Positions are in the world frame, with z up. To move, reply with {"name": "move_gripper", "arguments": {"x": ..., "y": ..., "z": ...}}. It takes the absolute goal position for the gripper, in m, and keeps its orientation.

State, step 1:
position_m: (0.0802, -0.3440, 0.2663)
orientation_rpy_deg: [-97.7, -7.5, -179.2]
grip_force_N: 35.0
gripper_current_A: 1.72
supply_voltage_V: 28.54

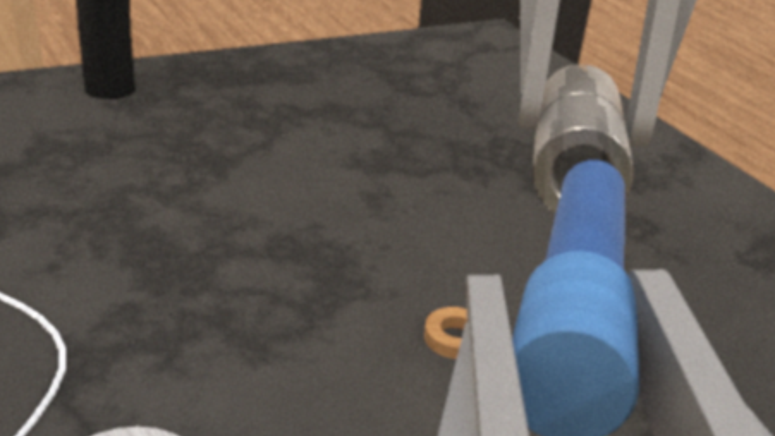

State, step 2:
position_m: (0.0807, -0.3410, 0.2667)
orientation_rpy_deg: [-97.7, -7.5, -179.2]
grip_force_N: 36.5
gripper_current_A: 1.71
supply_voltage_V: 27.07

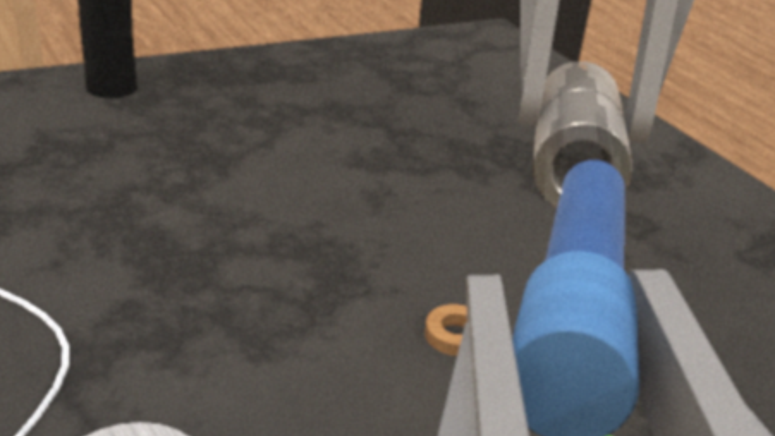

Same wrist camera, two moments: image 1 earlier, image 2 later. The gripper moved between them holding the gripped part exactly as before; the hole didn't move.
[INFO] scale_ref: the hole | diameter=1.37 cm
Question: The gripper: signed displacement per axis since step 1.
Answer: (0.0005, 0.0030, 0.0004)

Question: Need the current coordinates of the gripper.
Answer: (0.0807, -0.3410, 0.2667)

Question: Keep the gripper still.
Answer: {"name": "move_gripper", "arguments": {"x": 0.0807, "y": -0.3410, "z": 0.2667}}
